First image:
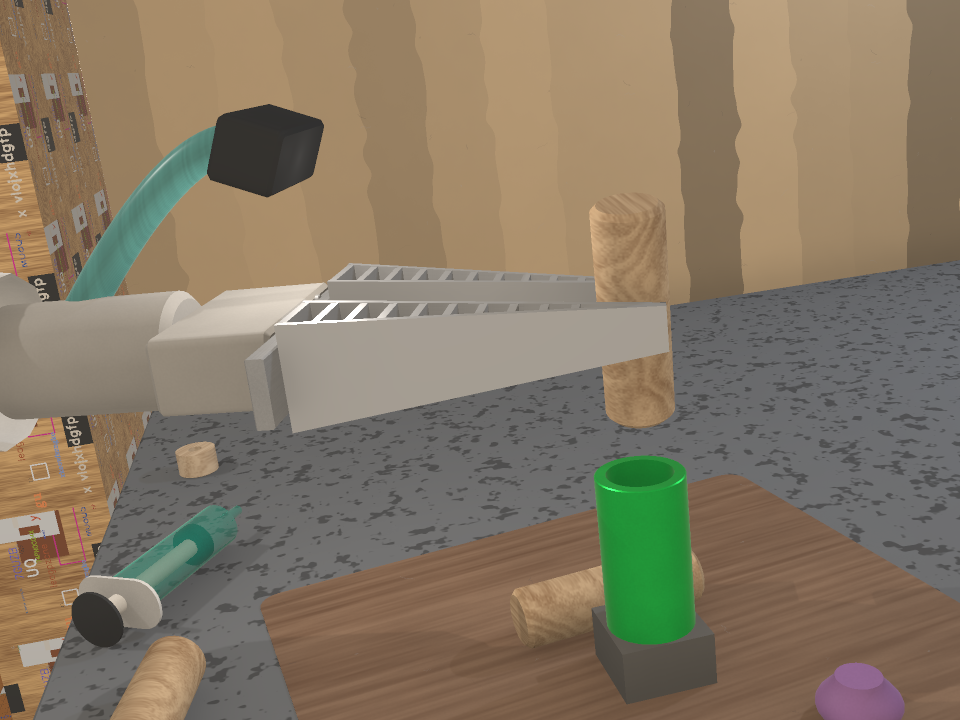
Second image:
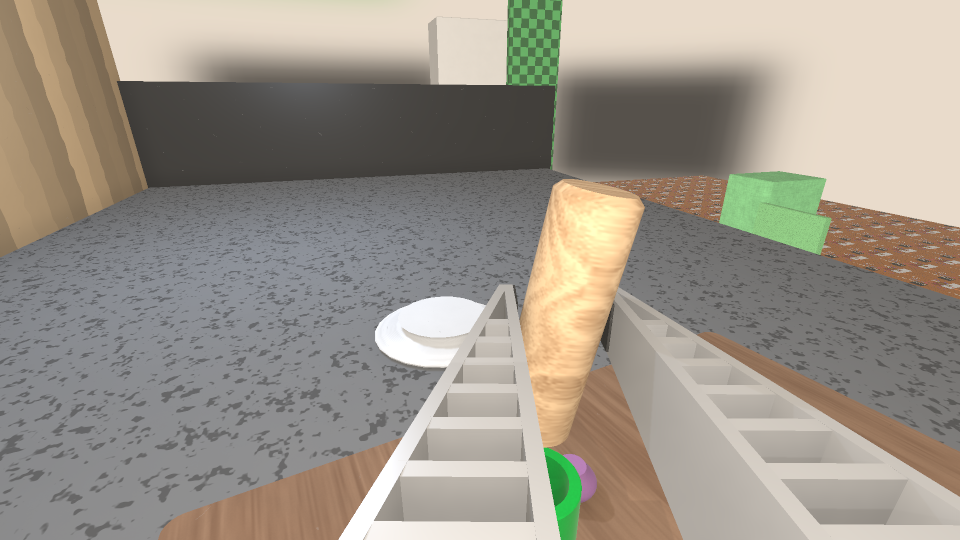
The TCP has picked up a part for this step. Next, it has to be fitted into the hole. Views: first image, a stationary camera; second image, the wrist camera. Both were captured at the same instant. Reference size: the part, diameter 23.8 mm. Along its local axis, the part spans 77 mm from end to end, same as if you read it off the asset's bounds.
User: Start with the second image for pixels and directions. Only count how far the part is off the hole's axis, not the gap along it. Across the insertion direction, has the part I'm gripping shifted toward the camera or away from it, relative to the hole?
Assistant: It has shifted away from the camera.
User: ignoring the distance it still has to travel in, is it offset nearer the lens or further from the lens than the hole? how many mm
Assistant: further from the lens, 2 mm
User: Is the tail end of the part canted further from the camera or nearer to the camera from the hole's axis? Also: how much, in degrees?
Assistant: 2° further
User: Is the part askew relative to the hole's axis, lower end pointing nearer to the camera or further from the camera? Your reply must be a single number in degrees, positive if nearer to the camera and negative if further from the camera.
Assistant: 2
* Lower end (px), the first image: [640, 413]
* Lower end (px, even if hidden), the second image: [531, 424]
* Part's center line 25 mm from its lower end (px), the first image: [636, 349]
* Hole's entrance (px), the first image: [639, 472]
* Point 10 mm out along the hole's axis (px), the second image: [534, 456]
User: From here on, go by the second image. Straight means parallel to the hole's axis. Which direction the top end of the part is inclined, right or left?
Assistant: It is inclined to the right.
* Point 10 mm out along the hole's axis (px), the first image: [637, 446]
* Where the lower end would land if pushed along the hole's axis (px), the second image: [528, 474]
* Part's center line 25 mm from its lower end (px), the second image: [550, 358]
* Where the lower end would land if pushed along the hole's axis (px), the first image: [644, 471]
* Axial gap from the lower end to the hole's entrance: 22 mm
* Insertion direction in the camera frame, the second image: [0.00, 0.93, 0.38]
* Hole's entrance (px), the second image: [532, 479]
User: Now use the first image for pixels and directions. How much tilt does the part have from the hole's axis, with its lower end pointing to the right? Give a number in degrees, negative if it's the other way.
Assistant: 0
